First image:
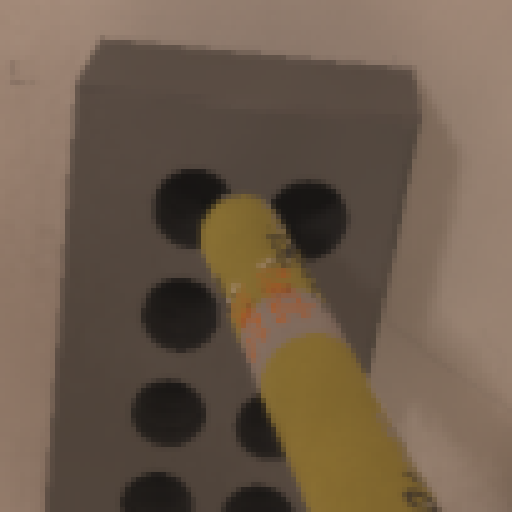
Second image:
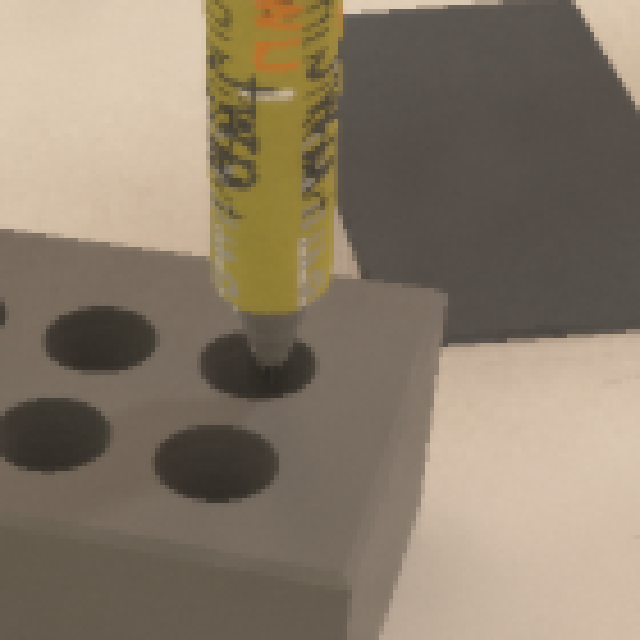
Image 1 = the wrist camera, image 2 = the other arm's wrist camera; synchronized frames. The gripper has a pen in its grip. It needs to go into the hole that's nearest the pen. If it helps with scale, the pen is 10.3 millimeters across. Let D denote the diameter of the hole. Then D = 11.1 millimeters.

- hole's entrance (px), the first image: [192, 208]
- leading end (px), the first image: [223, 199]
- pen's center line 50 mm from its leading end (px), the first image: [294, 347]
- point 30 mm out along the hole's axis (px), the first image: [173, 286]
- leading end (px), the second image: [271, 378]
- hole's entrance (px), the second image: [257, 364]
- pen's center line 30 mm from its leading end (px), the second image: [272, 127]
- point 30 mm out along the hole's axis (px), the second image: [274, 72]
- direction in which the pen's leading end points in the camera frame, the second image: [0.14, 0.57, 0.81]
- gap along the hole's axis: 1.5 mm
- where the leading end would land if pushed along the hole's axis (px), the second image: [270, 391]
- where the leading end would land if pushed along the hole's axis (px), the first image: [223, 196]
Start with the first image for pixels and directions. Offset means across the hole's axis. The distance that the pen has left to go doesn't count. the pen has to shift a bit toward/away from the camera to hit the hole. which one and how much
away, 2.5 mm
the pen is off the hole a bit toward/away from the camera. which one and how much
toward, 2.5 mm
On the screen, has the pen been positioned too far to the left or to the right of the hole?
It has been positioned too far to the right.
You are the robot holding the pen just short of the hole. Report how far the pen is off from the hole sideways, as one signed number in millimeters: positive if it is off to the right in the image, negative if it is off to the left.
+3.7 mm
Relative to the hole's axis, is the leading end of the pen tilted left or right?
left
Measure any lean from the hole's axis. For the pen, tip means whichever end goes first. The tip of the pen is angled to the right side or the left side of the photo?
It is angled to the left side.
